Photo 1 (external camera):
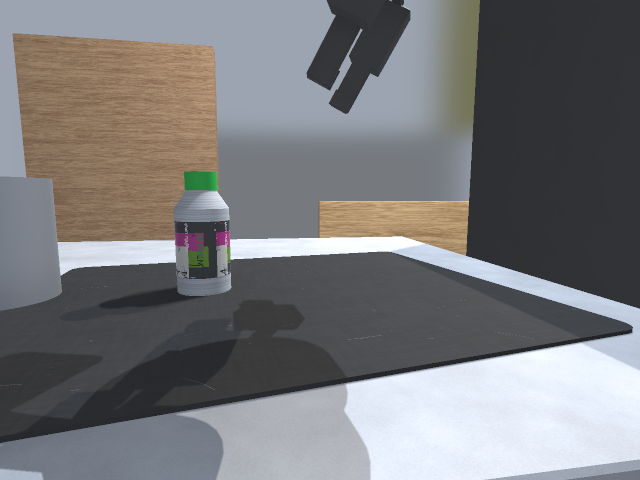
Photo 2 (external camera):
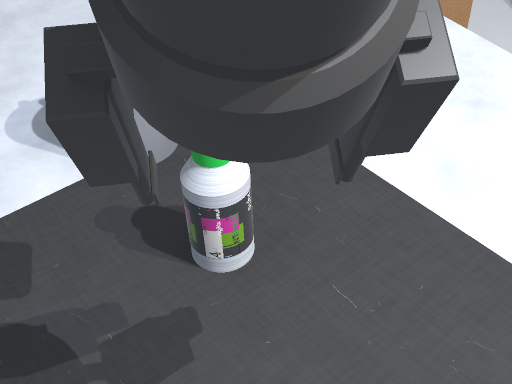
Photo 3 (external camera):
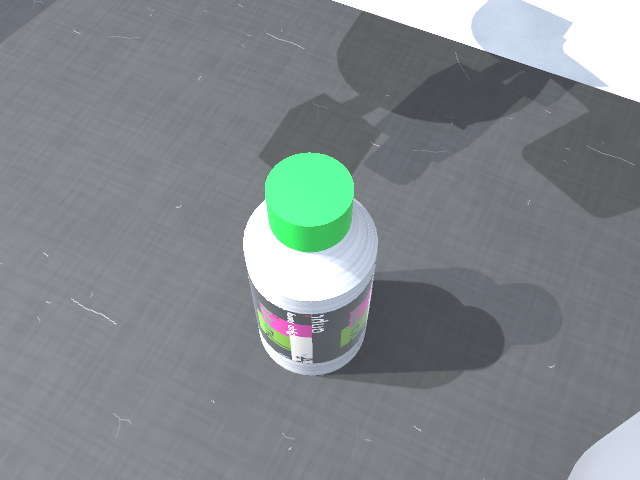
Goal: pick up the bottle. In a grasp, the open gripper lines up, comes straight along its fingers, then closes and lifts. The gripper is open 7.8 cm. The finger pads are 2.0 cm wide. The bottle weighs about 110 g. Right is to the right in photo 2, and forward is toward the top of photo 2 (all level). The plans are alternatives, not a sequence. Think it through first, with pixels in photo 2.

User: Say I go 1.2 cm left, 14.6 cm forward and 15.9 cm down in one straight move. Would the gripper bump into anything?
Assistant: Path of the gripper's tip: [245, 173] to [242, 209]
Height above the table: 16.8 cm to 0.8 cm
After 14.6 cm, a finger hits the bottle at [183, 194].
Answer: Yes

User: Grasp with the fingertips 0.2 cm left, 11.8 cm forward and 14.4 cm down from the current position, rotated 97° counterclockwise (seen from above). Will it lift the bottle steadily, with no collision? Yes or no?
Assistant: Open fingertips: [242, 186] and [268, 257]
Their height above the table: 2.4 cm
Way in: clear.
The fingers overlap it by 1.3 cm from their tips.
They meet a corner or a slope.
That's too steep for friction to hold.
Answer: No
